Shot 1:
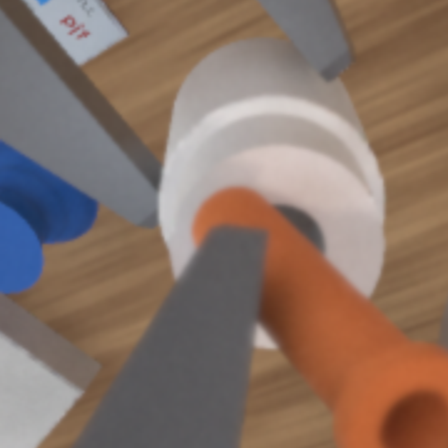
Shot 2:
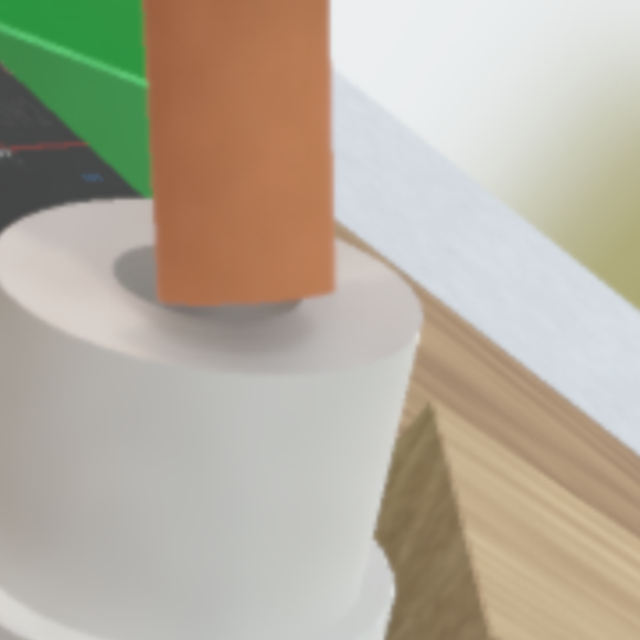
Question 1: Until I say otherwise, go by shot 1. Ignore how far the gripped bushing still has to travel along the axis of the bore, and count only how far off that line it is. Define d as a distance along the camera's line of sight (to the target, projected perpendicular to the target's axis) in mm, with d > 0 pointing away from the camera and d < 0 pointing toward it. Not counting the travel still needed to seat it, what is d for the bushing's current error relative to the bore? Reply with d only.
-3
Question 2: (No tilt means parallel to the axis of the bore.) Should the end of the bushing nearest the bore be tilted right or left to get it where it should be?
right
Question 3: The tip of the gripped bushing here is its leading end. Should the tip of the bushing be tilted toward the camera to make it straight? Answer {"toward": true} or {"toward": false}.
{"toward": false}
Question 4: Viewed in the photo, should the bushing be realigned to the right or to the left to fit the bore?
Right
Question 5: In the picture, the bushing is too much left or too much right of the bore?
Too much left
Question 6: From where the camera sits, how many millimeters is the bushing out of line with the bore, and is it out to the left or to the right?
4 mm, to the left
